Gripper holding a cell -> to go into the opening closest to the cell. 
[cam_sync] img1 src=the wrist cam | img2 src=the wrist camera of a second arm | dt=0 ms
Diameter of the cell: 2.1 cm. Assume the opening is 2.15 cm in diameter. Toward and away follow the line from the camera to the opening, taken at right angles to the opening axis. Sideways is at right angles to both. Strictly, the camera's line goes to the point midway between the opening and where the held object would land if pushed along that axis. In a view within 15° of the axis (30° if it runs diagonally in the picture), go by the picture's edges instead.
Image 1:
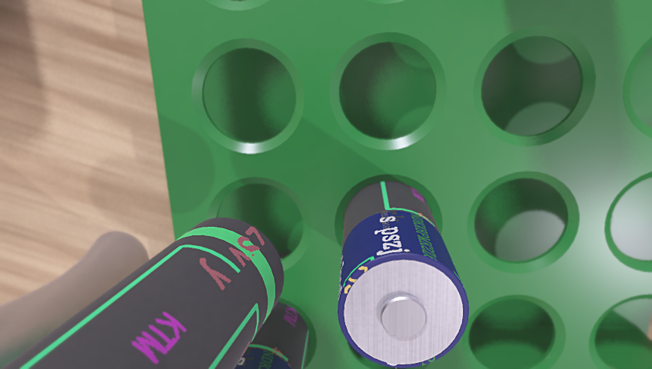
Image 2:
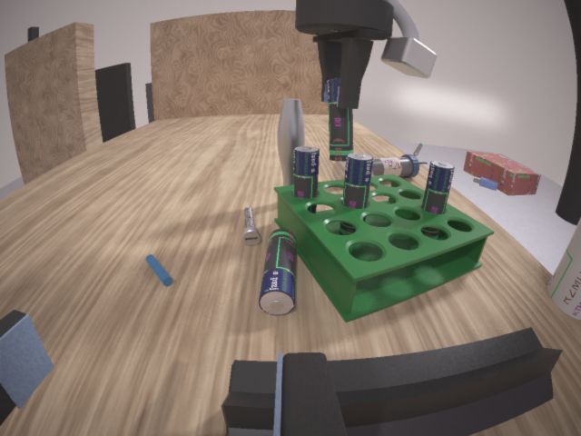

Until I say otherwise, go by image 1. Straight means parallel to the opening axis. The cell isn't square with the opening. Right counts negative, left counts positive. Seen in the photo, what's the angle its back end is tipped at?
9°
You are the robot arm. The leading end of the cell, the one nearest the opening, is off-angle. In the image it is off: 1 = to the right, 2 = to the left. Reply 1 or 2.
1
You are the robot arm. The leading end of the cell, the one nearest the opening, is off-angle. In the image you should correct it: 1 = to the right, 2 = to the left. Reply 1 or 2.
2
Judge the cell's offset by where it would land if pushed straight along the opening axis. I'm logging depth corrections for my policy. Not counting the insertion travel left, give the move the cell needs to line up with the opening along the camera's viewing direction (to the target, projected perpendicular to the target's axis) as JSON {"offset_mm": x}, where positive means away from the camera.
{"offset_mm": 2.1}
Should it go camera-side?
No.
